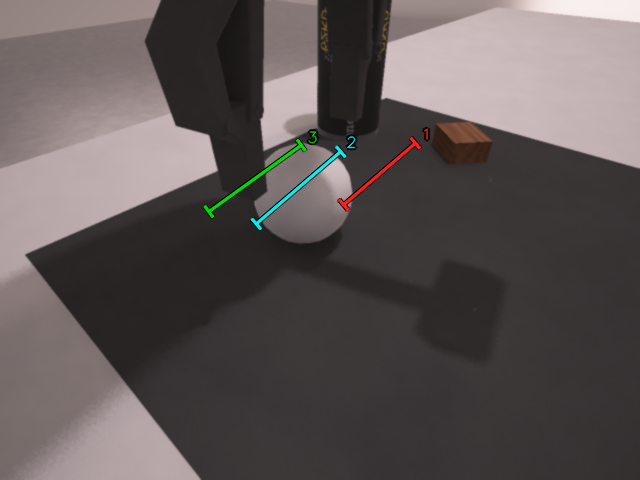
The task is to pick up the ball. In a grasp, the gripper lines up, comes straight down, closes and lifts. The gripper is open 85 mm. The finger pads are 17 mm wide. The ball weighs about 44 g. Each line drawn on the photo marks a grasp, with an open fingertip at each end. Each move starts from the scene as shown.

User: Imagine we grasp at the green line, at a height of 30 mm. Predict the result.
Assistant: It slips out as the fingers close.

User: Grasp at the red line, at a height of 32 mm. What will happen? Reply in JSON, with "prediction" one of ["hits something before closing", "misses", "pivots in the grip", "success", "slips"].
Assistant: {"prediction": "hits something before closing"}
